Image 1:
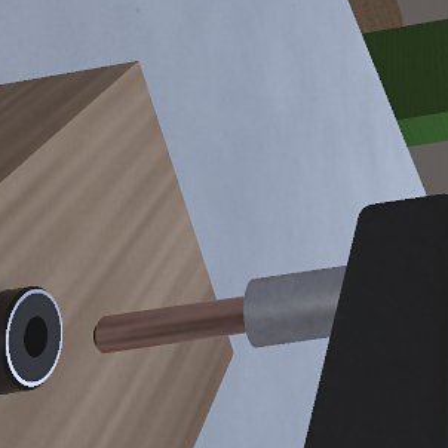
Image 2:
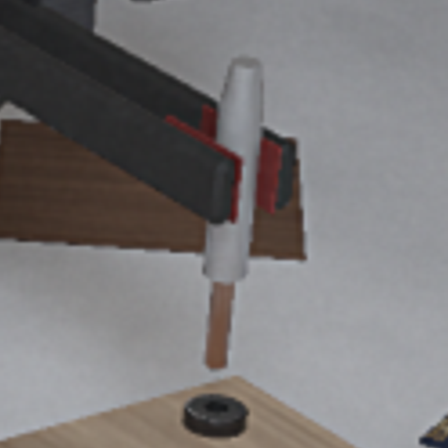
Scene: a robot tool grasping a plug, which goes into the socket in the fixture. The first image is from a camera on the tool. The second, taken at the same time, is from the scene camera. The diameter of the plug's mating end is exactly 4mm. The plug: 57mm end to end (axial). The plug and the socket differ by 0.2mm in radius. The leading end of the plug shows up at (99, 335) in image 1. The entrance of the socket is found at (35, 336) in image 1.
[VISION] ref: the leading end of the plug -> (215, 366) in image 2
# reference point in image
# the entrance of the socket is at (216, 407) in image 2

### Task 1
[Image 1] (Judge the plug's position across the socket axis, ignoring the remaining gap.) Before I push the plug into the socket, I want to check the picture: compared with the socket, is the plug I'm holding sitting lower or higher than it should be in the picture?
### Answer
lower
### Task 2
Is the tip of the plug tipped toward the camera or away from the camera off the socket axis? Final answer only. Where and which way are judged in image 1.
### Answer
Toward
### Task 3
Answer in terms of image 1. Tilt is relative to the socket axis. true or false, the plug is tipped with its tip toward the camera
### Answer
true
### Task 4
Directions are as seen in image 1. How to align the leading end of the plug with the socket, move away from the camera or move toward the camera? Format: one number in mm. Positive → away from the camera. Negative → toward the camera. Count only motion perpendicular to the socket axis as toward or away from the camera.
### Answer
0.1
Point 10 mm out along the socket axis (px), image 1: (119, 323)
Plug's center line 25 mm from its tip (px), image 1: (315, 304)
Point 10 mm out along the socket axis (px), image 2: (221, 355)
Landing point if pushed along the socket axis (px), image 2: (210, 406)
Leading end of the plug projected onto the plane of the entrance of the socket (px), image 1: (35, 345)
